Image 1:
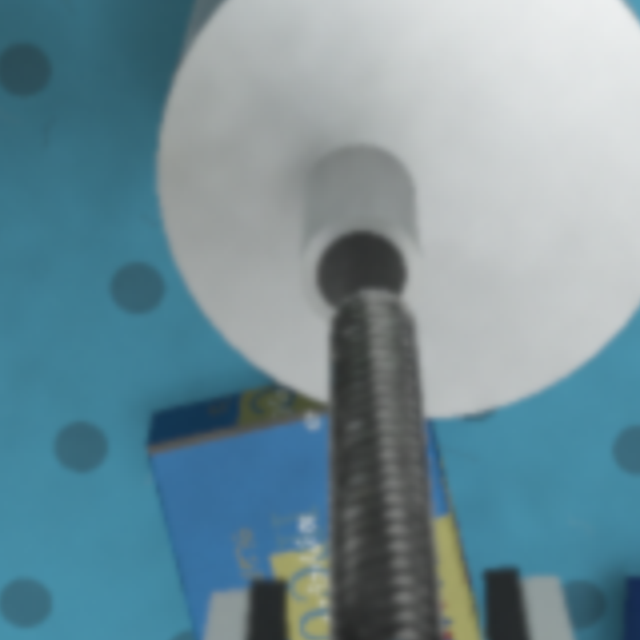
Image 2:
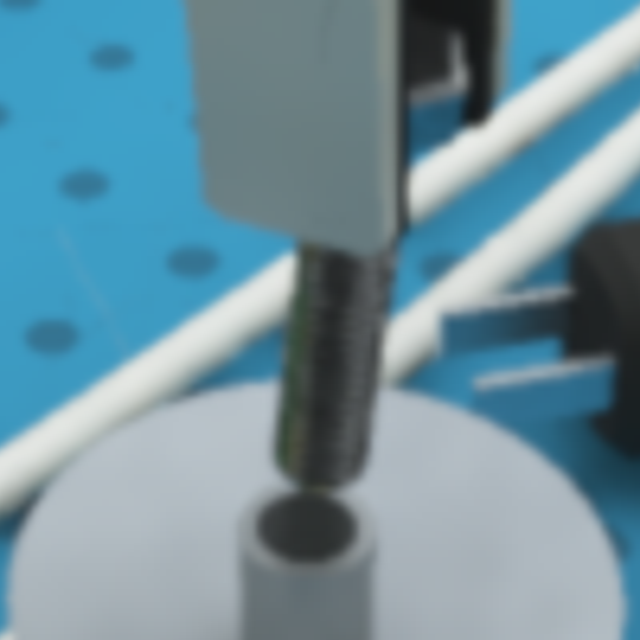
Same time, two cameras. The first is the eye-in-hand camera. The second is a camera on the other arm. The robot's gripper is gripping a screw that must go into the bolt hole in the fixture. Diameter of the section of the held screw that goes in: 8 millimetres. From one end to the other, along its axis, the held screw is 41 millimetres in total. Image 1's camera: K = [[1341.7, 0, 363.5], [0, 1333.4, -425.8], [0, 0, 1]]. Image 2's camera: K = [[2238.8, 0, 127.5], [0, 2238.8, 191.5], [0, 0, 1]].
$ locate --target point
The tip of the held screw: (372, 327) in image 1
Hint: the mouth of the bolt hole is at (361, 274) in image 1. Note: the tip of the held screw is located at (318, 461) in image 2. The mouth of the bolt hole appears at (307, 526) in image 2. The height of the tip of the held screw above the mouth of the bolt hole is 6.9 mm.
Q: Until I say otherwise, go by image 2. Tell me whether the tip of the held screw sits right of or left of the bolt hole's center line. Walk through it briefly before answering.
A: Tip at (318, 461), bolt hole at (307, 526)
Gap along the axis ≈ 6.9 mm
Pushed straight in, it lands at (318, 522)
Its miss has a component of 11.3 px right
Scale that way ≈ 12.1 px/mm
Offset = 11.3 / 12.1 = 0.9 mm
Answer: right
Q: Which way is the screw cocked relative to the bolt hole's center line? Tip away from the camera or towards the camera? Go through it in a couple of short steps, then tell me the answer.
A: Tip at (318, 461)
20 mm back along its center line: (344, 272)
If it were straight, that would be at (320, 265)
The difference has a component of 5.5 px towards the camera
At about 8.06 px/mm, that's 5.5 / 8.06 = 0.7 mm
Its rear end leans asin(0.7 / 20) = 2° that way, so its tip points away from the camera
Answer: away
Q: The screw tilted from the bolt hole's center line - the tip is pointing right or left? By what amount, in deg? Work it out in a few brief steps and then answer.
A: Tip at (318, 461)
20 mm back along its center line: (344, 272)
If it were straight, that would be at (320, 265)
The difference has a component of 23.3 px right
At about 13.24 px/mm, that's 23.3 / 13.24 = 1.8 mm
Its rear end leans asin(1.8 / 20) = 5° that way, so its tip points left
Answer: left, 5 degrees
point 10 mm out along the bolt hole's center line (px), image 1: (363, 344)
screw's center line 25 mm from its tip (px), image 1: (384, 588)
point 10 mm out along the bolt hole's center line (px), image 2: (307, 436)
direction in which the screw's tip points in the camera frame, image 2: [-0.04, 0.79, 0.61]
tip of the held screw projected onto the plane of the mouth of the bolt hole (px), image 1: (371, 280)
